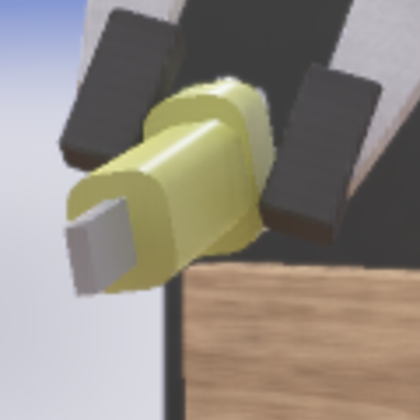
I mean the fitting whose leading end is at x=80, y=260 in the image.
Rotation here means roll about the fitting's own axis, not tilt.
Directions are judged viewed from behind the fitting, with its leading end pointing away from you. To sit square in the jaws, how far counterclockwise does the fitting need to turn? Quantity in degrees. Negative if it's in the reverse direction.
24
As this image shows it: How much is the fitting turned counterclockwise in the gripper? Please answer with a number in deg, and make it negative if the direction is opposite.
24
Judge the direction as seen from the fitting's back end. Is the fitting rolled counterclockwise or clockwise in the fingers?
Clockwise
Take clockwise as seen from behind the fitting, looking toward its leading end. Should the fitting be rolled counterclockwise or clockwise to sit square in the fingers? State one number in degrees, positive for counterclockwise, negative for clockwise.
24
